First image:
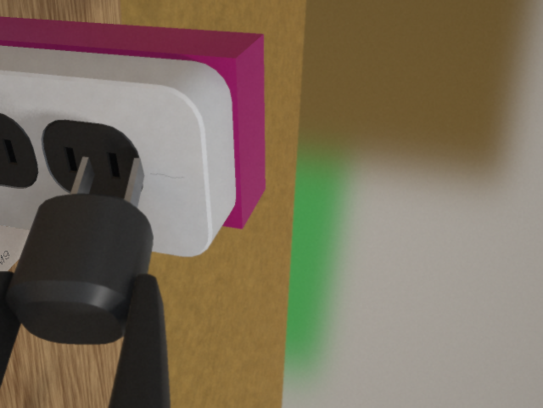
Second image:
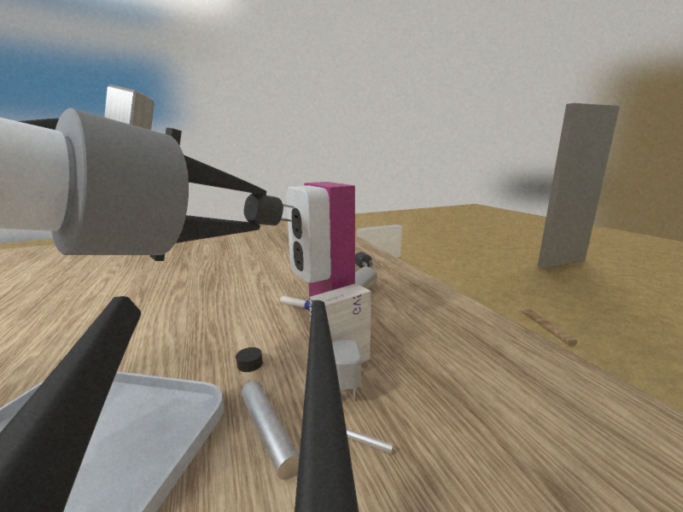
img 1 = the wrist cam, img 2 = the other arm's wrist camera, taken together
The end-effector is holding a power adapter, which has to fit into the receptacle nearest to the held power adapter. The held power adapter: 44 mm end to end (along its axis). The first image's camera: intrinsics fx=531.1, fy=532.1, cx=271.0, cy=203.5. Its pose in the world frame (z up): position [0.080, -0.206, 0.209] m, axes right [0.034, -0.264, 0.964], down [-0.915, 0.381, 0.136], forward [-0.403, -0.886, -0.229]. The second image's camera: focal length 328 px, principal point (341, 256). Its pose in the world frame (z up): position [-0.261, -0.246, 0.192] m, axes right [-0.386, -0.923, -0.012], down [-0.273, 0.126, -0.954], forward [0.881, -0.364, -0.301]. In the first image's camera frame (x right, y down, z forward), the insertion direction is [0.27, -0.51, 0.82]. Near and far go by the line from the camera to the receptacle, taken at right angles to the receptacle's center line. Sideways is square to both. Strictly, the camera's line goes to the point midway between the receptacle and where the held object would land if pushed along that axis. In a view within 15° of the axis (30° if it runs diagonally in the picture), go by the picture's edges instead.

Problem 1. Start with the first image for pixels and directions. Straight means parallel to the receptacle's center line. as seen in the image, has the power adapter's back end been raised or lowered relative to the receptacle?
it's been lowered.
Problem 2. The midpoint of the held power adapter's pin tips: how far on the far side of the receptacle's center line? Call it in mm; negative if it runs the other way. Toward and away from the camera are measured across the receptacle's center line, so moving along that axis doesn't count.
-9.0
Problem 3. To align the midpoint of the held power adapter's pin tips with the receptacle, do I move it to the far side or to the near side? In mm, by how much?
9.0 mm to the far side
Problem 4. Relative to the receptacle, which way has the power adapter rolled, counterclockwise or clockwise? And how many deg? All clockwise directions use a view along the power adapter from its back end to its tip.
4° clockwise
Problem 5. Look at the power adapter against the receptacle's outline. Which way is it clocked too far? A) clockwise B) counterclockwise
A
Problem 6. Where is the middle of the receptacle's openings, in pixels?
(91, 163)
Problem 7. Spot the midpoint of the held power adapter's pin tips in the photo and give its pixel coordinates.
(114, 165)
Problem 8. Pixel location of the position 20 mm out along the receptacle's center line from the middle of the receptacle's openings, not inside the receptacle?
(45, 201)
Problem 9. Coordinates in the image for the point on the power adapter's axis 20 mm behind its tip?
(96, 229)
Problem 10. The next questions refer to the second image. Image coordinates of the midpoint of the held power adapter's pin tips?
(290, 213)
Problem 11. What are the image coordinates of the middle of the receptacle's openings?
(296, 223)
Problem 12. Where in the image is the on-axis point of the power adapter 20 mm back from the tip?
(273, 211)
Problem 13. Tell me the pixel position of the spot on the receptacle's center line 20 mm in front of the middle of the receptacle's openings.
(275, 226)
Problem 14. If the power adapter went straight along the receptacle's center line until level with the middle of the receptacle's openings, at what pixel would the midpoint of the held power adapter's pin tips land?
(294, 212)
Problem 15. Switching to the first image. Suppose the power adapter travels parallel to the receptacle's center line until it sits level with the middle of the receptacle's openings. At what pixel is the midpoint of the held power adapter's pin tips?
(122, 158)
